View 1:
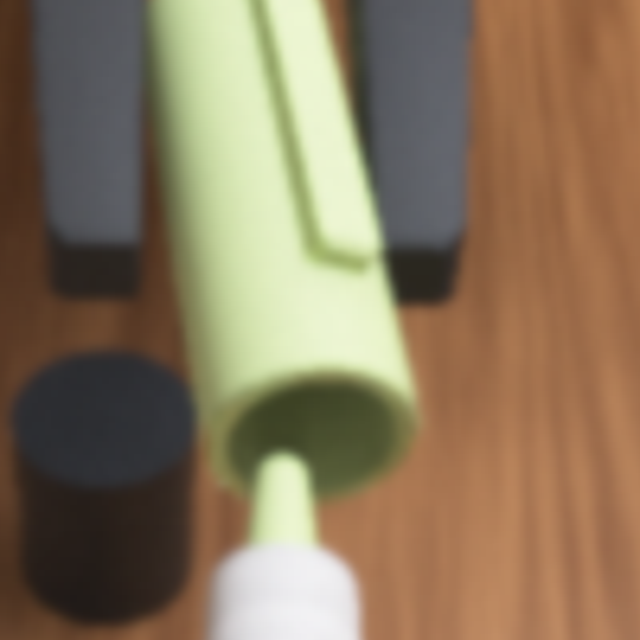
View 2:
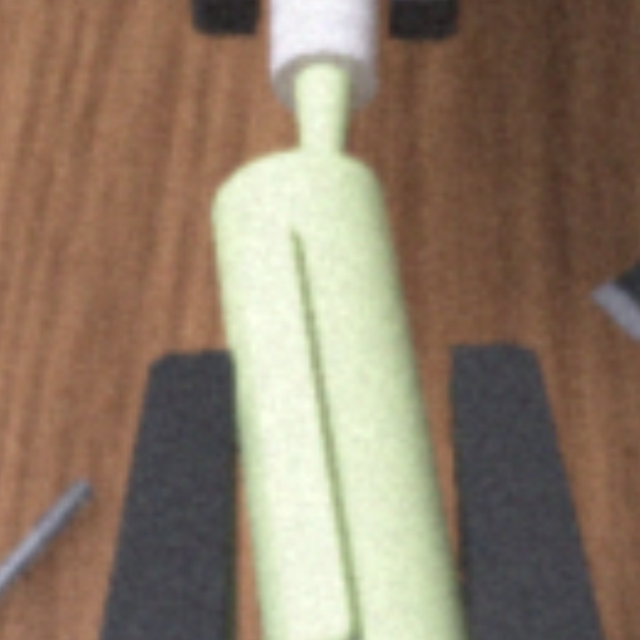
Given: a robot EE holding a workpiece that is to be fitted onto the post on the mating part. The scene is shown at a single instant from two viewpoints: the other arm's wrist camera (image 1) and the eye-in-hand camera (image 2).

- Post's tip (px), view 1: (281, 474)
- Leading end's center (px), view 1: (312, 440)
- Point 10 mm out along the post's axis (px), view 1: (281, 361)
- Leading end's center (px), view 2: (297, 205)
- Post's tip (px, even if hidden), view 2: (322, 177)
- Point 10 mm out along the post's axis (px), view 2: (321, 282)
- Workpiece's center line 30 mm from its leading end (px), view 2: (351, 545)
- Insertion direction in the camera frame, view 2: [0.01, -0.89, 0.46]
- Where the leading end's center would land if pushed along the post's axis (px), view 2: (298, 176)
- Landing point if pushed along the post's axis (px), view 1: (313, 473)
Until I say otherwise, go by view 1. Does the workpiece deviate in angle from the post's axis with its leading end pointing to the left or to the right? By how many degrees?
Right, 8°
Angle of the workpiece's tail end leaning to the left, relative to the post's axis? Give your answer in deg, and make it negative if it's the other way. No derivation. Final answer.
8
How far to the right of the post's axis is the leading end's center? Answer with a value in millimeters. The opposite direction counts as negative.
1.9
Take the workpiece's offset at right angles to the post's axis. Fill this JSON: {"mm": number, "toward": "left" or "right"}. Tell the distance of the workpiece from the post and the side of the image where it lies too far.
{"mm": 1.9, "toward": "right"}
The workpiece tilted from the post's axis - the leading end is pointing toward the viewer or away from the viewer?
Away
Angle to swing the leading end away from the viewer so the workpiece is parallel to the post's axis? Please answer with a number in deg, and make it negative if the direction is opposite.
-3
